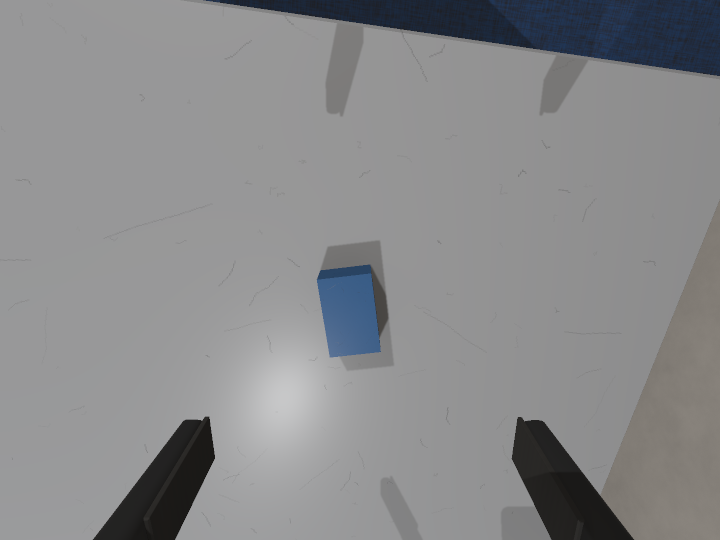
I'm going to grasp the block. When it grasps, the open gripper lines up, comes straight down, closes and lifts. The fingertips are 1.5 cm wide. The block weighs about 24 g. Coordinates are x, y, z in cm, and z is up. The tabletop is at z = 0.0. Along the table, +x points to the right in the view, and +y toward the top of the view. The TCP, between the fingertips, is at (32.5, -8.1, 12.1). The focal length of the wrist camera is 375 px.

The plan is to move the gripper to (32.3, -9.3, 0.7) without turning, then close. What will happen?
It's held firmly, and lifts cleanly.
